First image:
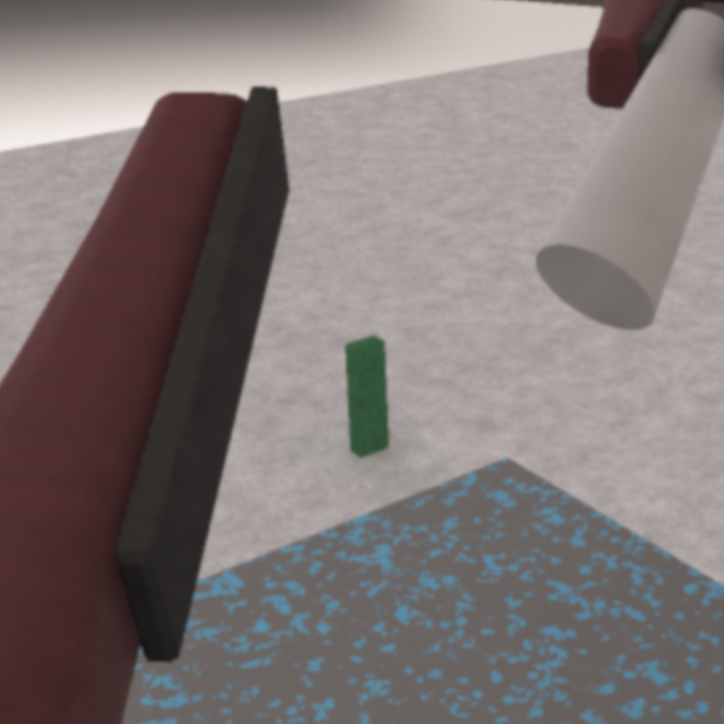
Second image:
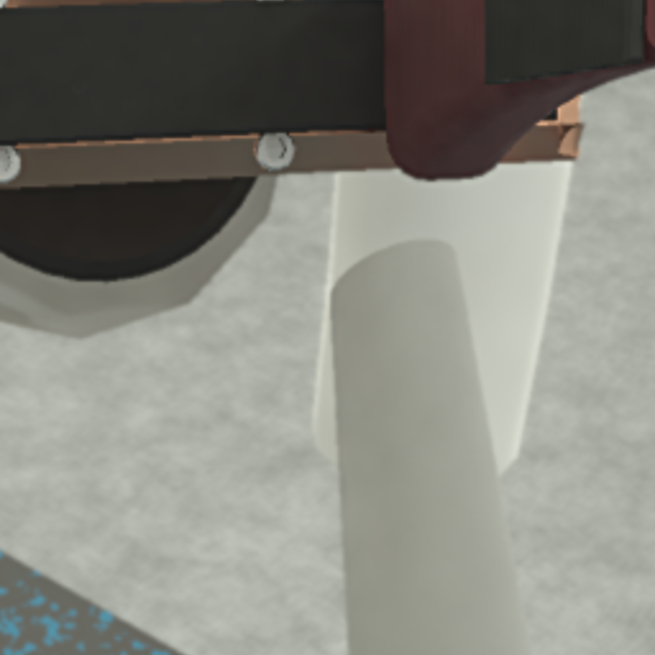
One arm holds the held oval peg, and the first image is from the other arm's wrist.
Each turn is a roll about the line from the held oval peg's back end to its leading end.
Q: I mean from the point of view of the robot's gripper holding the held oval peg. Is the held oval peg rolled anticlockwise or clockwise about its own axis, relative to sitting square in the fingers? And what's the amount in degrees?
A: Anticlockwise, 26 degrees
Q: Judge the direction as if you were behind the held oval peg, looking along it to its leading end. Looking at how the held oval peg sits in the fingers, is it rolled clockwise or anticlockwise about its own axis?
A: Anticlockwise
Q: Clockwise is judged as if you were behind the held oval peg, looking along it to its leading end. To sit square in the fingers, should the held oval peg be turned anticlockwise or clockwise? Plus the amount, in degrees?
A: Clockwise, 26 degrees
